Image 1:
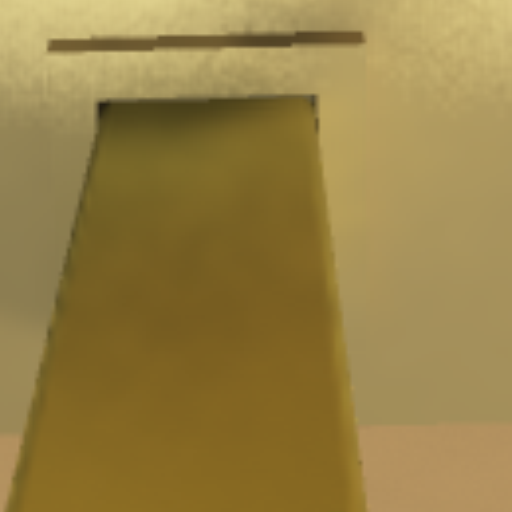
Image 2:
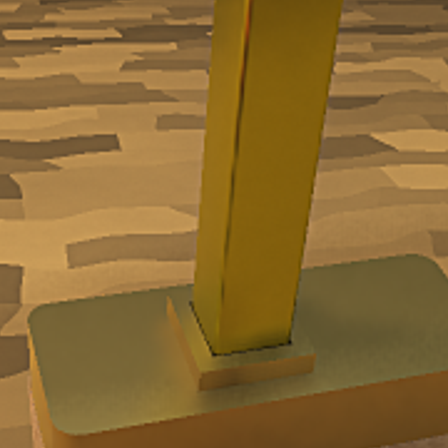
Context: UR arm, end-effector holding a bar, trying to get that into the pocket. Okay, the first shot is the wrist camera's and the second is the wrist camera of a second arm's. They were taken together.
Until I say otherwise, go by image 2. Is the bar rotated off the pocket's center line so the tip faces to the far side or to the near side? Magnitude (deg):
0.0 degrees
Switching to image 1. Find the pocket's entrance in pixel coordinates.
(210,203)
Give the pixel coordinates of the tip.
(210,204)
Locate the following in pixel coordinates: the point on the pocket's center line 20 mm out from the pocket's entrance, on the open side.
(207,264)
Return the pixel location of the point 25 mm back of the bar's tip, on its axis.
(206,281)
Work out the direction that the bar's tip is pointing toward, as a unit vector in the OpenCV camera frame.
[0.02, -0.34, 0.94]
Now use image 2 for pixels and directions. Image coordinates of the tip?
(240,322)
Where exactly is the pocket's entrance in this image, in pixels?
(240,323)
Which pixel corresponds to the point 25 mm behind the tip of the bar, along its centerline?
(249,241)
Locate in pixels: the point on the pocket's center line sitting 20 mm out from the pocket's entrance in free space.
(247,259)
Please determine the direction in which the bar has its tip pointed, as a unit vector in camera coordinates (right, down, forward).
[-0.09, 0.79, 0.61]
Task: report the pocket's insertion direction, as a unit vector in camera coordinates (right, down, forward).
[-0.09, 0.79, 0.61]
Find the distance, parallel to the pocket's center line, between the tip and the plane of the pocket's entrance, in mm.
0 mm
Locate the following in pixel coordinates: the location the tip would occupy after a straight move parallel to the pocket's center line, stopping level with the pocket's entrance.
(240,323)
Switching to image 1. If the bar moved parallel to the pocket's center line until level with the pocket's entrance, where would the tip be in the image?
(210,203)
